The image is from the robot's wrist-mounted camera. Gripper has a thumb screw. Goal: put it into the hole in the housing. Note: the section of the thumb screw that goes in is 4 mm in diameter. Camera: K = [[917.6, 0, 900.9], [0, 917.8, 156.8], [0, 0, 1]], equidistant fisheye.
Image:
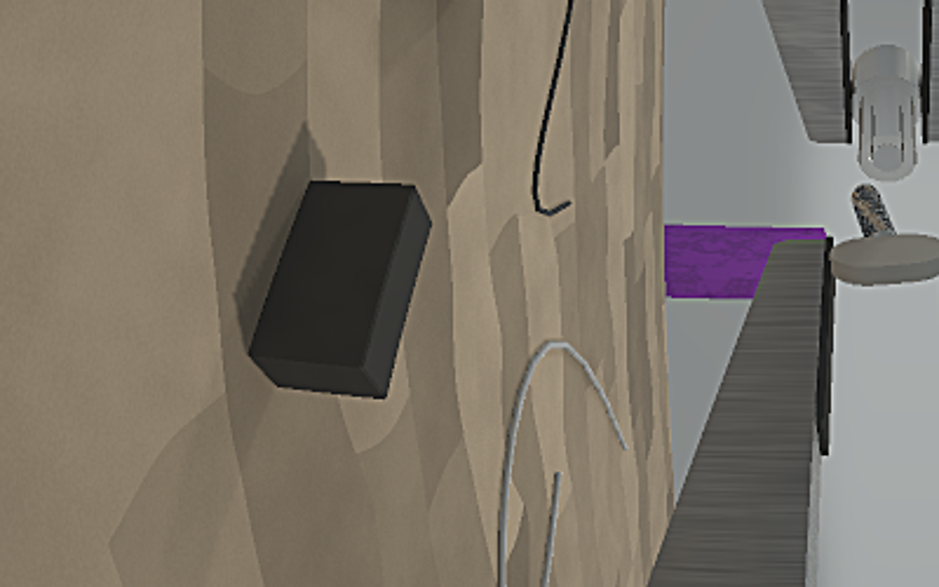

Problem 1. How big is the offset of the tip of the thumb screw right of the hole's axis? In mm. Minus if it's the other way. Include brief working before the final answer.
Tip at (865, 197), hole at (887, 159)
Gap along the axis ≈ 8.7 mm
Pushed straight in, it lands at (865, 160)
Its miss has a component of 21.7 px left
Scale that way ≈ 6.89 px/mm
Offset = 21.7 / 6.89 = 3.1 mm
Final answer: -3.1
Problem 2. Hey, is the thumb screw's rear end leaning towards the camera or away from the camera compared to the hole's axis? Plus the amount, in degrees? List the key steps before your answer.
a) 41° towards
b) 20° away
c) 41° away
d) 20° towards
Tip at (865, 197)
20 mm back along its center line: (885, 249)
If it were straight, that would be at (863, 299)
The difference has a component of 42.2 px towards the camera
At about 6.14 px/mm, that's 42.2 / 6.14 = 6.9 mm
Its rear end leans asin(6.9 / 20) = 20° that way, so its tip points away from the camera
Final answer: d
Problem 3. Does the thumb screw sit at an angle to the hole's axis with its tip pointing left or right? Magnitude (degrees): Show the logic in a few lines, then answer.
Tip at (865, 197)
20 mm back along its center line: (885, 249)
If it were straight, that would be at (863, 299)
The difference has a component of 21.6 px right
At about 8.41 px/mm, that's 21.6 / 8.41 = 2.6 mm
Its rear end leans asin(2.6 / 20) = 7° that way, so its tip points left
Final answer: 7° left
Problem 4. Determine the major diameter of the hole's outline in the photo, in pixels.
32
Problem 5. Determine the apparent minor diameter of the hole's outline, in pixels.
26
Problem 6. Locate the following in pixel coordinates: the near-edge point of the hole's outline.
(887, 145)
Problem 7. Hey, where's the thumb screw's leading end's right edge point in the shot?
(879, 196)
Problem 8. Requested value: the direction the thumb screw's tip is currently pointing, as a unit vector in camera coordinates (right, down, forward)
[-0.15, -0.26, 0.95]
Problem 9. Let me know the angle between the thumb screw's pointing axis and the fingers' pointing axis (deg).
25
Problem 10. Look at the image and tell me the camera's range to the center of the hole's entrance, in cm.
13.3 cm
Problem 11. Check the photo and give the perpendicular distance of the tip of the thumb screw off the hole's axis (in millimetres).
3.2
